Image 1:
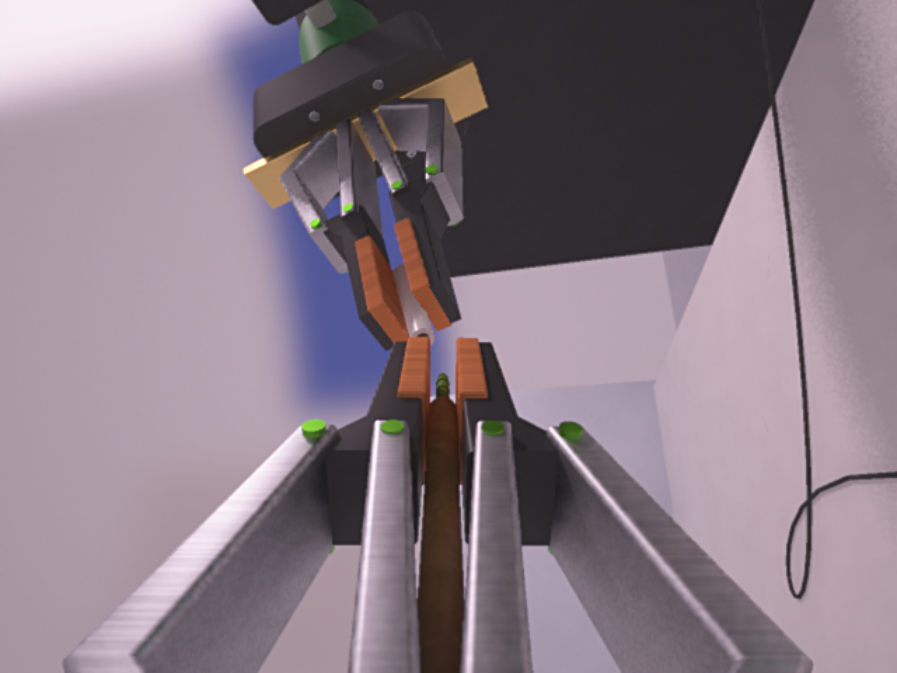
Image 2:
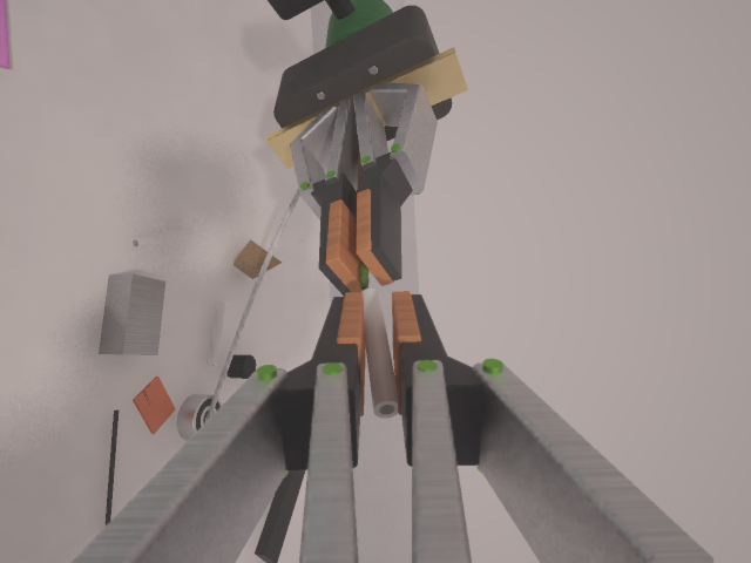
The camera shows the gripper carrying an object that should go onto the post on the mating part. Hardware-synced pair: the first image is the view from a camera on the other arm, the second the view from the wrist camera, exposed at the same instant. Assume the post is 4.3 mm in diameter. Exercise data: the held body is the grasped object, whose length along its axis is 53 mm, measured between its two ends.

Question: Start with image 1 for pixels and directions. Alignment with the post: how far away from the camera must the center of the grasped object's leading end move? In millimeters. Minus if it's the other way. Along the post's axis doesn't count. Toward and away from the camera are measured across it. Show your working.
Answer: Image 1: leading end at (422, 339), post at (442, 378)
Image 2: leading end at (369, 295), post at (364, 288)
Let g be the gap along the axis, d the offset away from image 1's camera, and s the offset to the right in image 1
s ≈ -7.1 mm
In image 1 it looks 12.6 mm out along the axis: 0.41 g - 0.91 d - 0.05 s = 12.6
In image 2 it looks 3.0 mm out along the axis: 0.79 g + 0.53 d + 0.31 s = 3.0
Solving: g = 12.0 mm, d = -8.1 mm
So: +8.1
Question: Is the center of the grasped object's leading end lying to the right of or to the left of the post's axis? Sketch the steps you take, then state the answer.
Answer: Leading end at (422, 339), post at (442, 378)
Gap along the axis ≈ 12.0 mm
Pushed straight on, it lands at (421, 352)
Its miss has a component of 23.0 px to the left
Scale that way ≈ 3.24 px/mm
Offset = 23.0 / 3.24 = 7.1 mm
So: Left
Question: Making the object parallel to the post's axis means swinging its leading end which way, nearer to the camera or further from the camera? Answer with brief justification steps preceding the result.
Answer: Leading end at (422, 339)
50 mm back along its center line: (403, 276)
If it were straight, that would be at (427, 297)
The difference has a component of 21.0 px nearer to the camera
At about 2.36 px/mm, that's 21.0 / 2.36 = 8.9 mm
Its back end leans asin(8.9 / 50) = 10° that way, so its leading end points further from the camera
So: Nearer
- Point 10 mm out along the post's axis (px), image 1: (442, 365)
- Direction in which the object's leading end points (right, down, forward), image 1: [0.20, 0.51, -0.84]
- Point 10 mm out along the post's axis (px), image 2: (364, 307)
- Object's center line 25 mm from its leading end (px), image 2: (376, 341)
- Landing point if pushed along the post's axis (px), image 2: (369, 272)
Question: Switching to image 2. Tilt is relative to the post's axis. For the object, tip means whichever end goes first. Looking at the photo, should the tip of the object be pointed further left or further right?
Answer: It should be pointed further right.
